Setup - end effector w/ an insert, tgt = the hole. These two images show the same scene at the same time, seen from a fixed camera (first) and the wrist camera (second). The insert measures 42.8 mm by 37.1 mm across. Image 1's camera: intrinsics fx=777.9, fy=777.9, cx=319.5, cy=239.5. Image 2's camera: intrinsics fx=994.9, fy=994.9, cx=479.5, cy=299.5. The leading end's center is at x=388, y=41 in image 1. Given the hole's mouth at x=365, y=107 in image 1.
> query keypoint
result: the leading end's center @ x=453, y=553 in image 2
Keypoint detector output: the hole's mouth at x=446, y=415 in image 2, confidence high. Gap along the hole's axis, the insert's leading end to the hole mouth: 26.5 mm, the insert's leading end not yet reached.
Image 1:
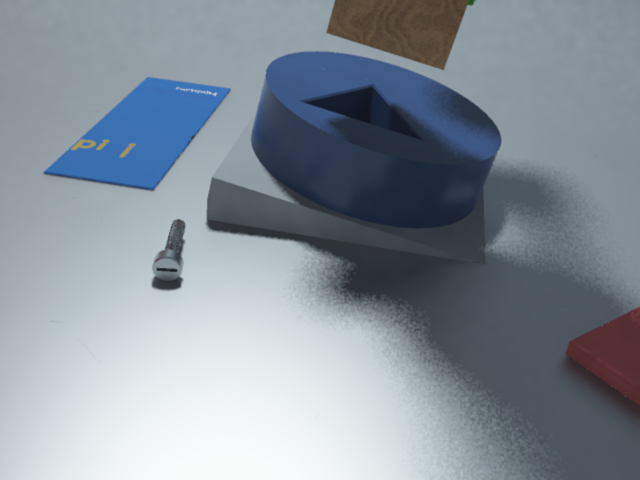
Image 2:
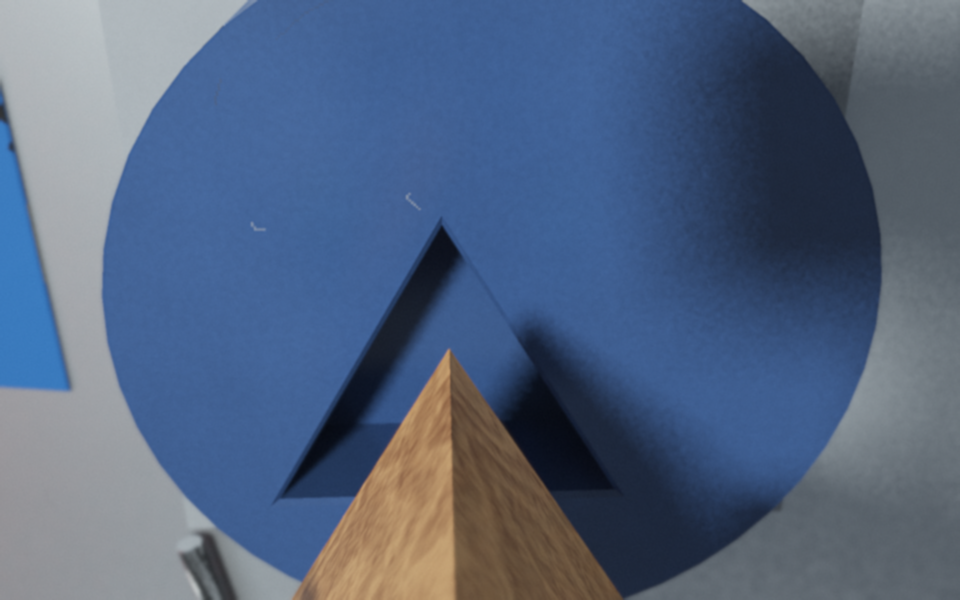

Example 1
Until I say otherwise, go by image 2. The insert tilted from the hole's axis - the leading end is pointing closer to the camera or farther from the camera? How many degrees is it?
0 deg
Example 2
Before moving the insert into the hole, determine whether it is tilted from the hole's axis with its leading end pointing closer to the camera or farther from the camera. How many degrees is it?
0 deg
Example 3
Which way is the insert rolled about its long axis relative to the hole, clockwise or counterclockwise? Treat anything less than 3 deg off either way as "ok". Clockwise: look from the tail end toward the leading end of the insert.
ok
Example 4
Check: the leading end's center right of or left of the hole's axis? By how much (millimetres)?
right, 0.5 mm
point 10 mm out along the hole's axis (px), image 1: x=373, y=83
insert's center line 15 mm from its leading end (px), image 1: x=401, y=1
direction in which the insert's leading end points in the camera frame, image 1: [-0.25, 0.82, 0.52]
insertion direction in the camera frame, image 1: [-0.25, 0.81, 0.52]
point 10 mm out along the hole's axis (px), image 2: x=447, y=461
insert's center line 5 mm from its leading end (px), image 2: x=454, y=586
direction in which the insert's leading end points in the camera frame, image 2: [-0.04, -0.44, 0.90]
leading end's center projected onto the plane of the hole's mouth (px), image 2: x=450, y=415
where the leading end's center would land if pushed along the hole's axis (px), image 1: x=367, y=108
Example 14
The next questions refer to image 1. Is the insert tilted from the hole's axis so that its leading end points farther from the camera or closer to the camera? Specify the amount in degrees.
0 deg
